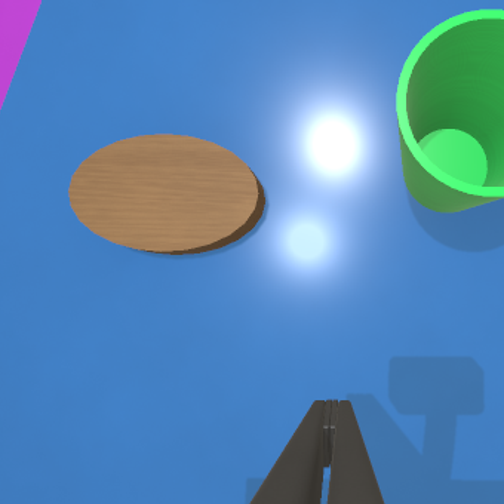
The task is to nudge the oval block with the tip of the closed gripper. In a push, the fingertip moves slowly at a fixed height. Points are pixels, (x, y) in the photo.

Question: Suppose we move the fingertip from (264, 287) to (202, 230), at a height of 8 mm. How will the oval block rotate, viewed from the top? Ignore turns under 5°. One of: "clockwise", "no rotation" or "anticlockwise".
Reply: no rotation
